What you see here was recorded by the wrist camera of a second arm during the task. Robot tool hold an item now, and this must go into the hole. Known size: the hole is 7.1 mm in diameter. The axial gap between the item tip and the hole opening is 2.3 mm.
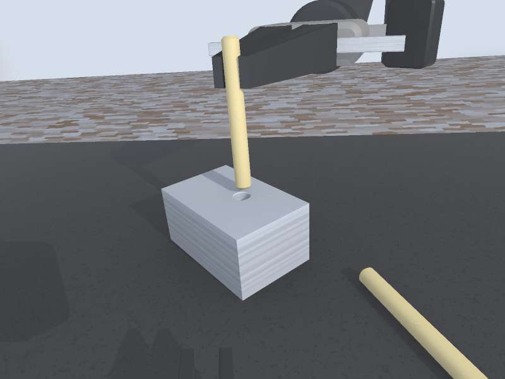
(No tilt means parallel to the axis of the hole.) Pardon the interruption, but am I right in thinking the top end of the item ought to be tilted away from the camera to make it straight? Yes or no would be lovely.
No
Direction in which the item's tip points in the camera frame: [0.08, 0.93, 0.35]
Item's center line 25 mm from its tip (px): [238, 130]
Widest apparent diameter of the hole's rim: 17 px
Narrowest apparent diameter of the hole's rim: 8 px
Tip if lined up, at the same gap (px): [241, 191]
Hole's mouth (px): [241, 195]
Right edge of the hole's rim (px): [250, 195]
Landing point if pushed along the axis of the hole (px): [244, 192]
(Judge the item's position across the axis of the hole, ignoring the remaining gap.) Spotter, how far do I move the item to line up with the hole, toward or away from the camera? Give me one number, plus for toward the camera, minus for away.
+3.1 mm
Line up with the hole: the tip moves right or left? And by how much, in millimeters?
1.2 mm left
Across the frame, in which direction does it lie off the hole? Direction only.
right
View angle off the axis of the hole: 62 deg
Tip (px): [243, 187]
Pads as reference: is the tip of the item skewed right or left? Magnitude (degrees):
3 deg right
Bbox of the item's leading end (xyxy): [238, 185, 248, 189]
